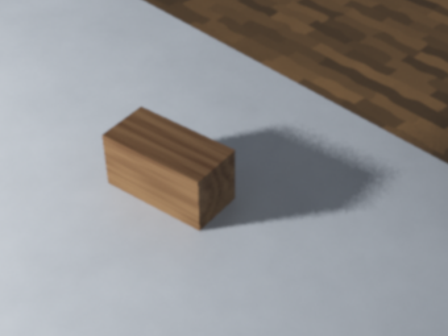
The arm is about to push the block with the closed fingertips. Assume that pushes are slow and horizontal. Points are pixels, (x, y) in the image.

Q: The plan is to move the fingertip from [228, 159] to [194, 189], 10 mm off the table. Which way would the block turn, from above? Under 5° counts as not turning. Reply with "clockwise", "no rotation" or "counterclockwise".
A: clockwise
